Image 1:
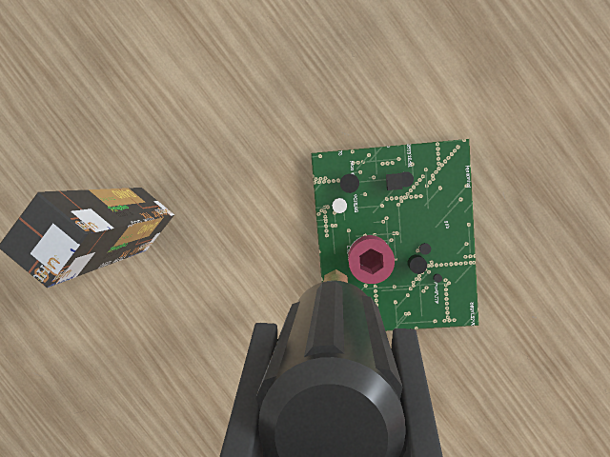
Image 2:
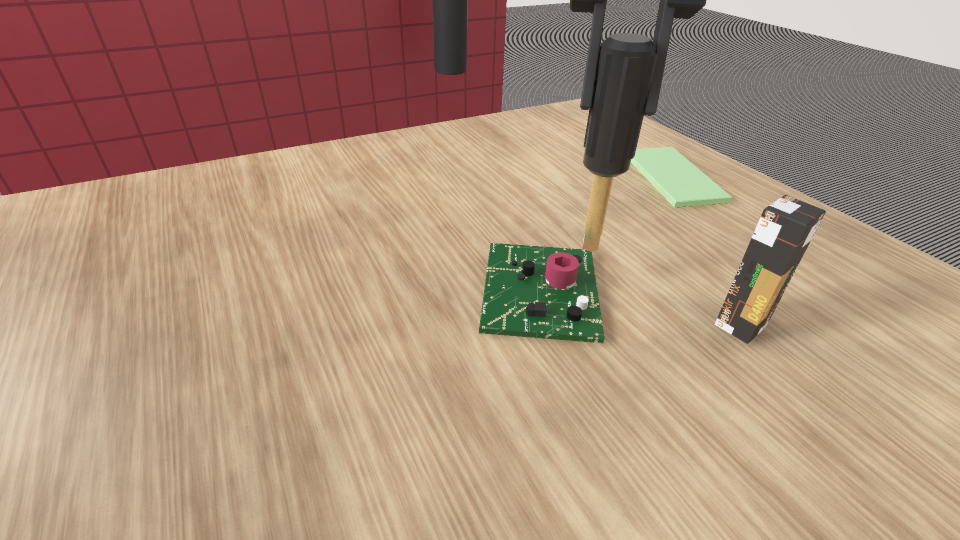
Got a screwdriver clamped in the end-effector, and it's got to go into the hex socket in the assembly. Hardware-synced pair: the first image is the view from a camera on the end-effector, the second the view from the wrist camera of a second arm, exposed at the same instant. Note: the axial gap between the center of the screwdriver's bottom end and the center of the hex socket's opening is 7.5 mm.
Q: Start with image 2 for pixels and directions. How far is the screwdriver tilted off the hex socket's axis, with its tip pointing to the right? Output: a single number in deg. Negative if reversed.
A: 0
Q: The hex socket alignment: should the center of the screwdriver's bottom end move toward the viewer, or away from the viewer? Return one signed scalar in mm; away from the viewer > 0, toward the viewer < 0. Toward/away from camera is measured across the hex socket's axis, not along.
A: -8
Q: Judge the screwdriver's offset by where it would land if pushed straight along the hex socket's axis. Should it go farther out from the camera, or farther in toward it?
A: Farther in toward the camera, 8 mm.
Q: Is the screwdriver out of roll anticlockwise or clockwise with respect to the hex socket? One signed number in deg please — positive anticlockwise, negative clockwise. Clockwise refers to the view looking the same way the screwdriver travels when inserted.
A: -6
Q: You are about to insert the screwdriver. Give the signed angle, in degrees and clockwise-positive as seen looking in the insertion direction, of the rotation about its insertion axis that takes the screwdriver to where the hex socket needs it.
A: -6°
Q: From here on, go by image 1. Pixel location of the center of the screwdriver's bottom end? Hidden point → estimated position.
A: [335, 281]
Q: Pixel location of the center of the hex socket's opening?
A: [371, 261]
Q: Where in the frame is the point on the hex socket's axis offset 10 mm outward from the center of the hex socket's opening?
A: [373, 266]
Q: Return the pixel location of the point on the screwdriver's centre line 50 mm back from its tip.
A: [334, 320]
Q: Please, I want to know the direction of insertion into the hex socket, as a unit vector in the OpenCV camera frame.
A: [0.07, -0.10, 0.99]
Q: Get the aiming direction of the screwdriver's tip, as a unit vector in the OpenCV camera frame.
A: [0.07, -0.10, 0.99]
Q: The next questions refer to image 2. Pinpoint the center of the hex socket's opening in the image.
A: [563, 261]
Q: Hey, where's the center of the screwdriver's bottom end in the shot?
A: [590, 247]
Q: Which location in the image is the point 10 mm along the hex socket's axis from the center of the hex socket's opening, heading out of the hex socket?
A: [565, 247]
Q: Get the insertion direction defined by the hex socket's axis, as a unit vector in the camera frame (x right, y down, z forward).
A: [-0.02, 0.79, 0.61]
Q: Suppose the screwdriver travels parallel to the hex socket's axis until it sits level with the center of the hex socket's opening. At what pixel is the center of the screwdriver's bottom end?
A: [588, 258]
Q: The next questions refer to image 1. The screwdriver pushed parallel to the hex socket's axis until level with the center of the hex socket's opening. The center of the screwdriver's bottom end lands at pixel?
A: [335, 277]
